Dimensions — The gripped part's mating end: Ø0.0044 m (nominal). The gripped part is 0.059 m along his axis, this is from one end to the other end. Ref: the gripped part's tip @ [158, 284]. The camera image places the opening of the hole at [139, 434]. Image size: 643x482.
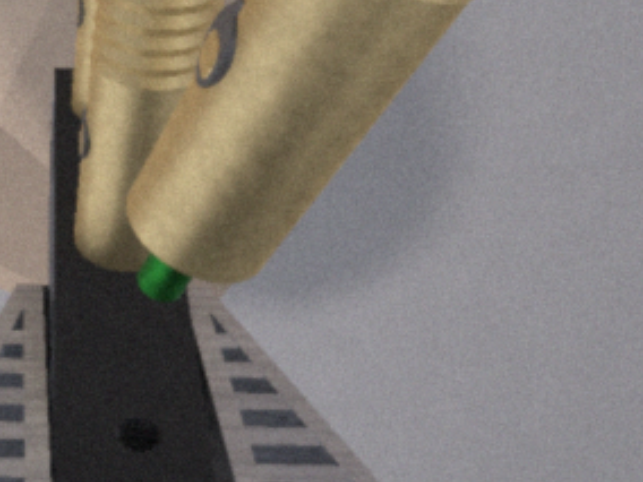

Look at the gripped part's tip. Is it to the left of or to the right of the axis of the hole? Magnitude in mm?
left, 1.0 mm
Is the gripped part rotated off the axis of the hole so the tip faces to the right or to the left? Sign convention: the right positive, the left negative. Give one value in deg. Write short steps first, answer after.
Tip at [158, 284]
20 mm back along its center line: [278, 102]
If it were straight, that would be at [197, 82]
The difference has a component of 83.4 px to the right
At about 14.03 px/mm, that's 83.4 / 14.03 = 5.9 mm
Its rear end leans asin(5.9 / 20) = 17° that way, so its tip points to the left
So: -17
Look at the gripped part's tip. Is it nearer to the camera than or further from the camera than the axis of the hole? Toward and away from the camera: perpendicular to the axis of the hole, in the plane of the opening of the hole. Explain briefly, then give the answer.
Tip at [158, 284], hole at [139, 434]
Gap along the axis ≈ 18.6 mm
Pushed straight in, it lands at [133, 414]
Its miss has a component of 18.2 px further from the camera
Scale that way ≈ 7.28 px/mm
Offset = 18.2 / 7.28 = 2.5 mm
So: further
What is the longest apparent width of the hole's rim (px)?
45 px
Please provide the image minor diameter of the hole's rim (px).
34 px
